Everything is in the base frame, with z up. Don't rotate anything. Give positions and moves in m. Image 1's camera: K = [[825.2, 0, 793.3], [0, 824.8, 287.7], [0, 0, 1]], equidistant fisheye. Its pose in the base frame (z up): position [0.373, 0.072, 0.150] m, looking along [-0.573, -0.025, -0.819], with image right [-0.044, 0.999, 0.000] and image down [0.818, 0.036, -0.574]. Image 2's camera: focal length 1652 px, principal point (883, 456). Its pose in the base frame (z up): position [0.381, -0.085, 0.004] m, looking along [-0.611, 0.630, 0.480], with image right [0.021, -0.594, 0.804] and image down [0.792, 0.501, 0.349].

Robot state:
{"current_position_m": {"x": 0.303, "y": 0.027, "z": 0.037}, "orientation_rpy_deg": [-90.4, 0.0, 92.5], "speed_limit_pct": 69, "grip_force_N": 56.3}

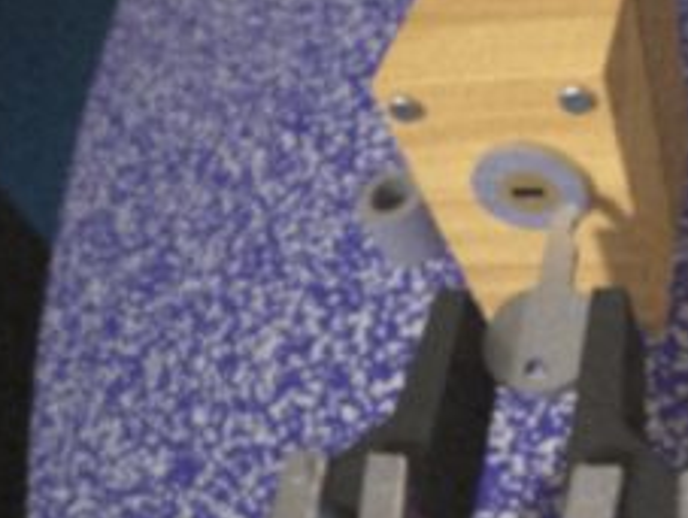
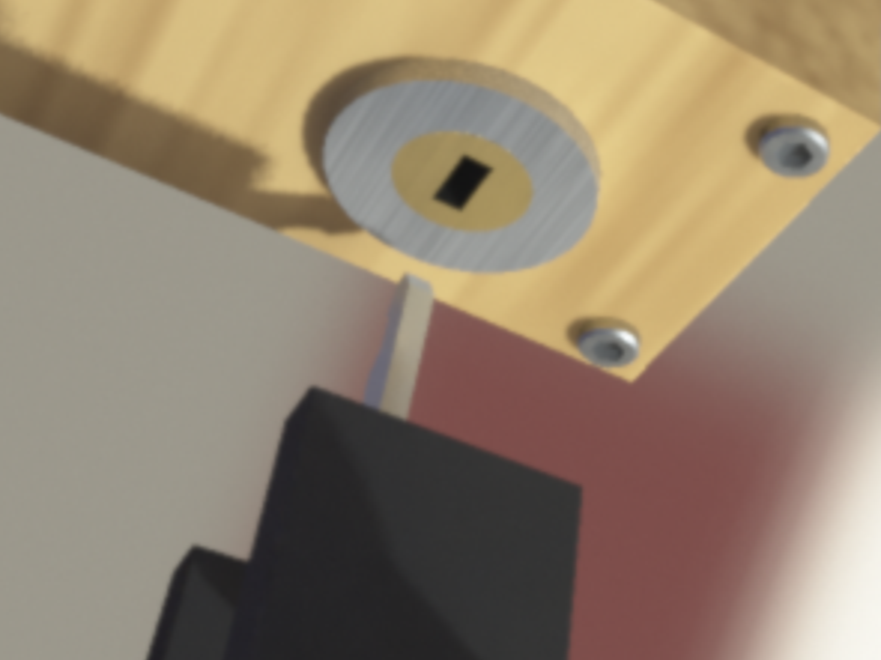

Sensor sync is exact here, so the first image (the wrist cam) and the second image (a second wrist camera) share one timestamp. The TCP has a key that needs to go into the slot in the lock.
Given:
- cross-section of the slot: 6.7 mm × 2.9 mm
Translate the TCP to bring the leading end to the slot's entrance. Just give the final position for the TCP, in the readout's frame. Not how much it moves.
{"x": 0.299, "y": 0.017, "z": 0.037}
